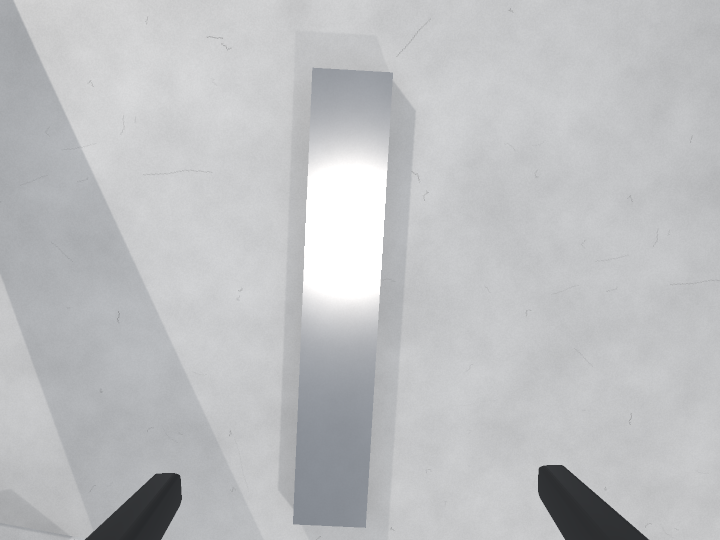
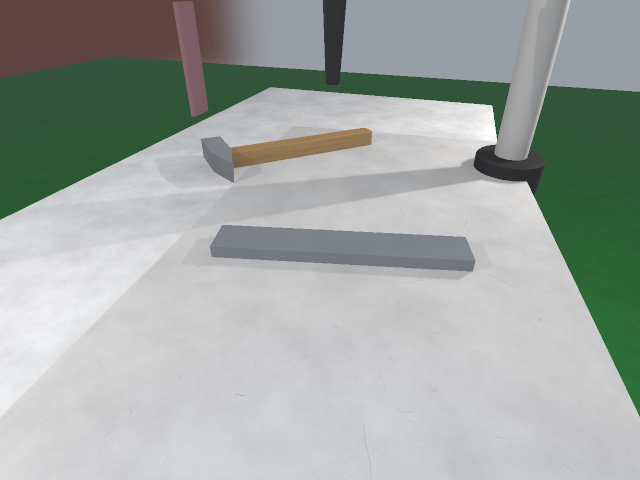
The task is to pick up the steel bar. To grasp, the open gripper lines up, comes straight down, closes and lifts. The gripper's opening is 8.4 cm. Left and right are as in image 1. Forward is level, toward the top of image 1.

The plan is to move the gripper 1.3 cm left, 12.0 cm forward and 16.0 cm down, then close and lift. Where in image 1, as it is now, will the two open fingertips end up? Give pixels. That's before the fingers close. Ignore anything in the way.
[248, 98] and [413, 95]

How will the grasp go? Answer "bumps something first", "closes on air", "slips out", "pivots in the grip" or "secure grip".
pivots in the grip
